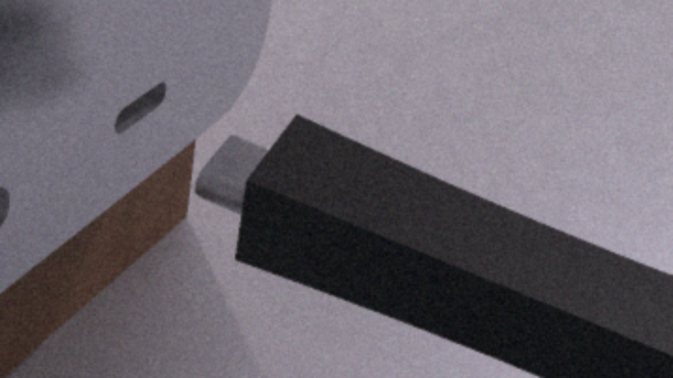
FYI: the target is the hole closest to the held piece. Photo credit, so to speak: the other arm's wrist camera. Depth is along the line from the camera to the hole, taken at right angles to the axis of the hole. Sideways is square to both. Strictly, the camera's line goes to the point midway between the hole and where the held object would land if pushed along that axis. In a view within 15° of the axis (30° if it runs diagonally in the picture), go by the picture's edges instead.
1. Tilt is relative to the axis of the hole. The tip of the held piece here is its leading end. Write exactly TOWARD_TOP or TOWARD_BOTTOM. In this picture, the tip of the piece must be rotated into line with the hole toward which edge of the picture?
TOWARD_TOP
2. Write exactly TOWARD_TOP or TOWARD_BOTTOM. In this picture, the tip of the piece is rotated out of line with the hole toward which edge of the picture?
TOWARD_BOTTOM
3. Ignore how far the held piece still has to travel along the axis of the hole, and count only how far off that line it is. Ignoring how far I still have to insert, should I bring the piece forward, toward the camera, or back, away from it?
I should bring it back.
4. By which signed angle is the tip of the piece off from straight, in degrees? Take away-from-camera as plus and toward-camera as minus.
-6°
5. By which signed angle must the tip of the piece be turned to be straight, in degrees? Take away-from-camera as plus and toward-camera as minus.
+6°
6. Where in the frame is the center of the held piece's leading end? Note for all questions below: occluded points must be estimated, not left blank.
(214, 163)
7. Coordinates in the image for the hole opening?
(141, 107)
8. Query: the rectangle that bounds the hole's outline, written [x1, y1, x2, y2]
[115, 82, 166, 134]
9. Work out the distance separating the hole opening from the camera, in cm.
11.7 cm
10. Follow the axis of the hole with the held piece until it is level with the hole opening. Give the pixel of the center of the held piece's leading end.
(128, 119)
